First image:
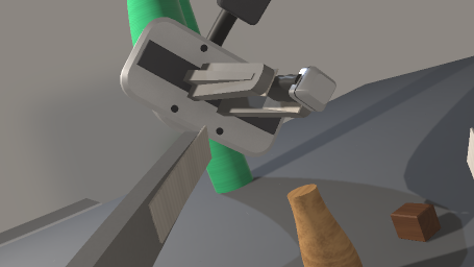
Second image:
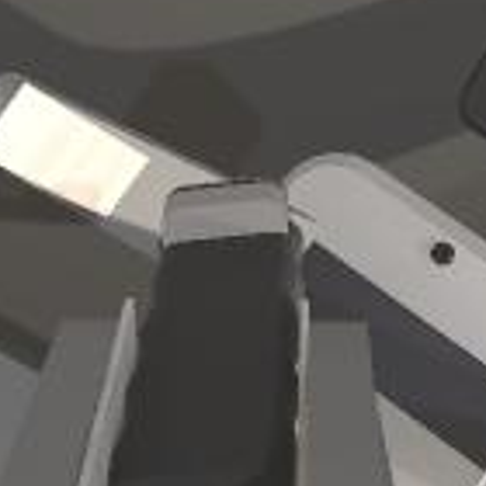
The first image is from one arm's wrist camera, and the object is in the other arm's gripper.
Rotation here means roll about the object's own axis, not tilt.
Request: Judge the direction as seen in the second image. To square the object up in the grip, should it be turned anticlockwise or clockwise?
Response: clockwise
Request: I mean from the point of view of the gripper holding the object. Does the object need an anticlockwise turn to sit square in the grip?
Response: no
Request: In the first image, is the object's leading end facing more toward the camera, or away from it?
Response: toward
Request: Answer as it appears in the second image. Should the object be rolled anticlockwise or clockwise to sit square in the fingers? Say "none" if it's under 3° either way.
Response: clockwise
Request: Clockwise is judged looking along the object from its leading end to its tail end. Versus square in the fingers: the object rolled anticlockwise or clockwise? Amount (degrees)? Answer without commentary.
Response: 7° clockwise
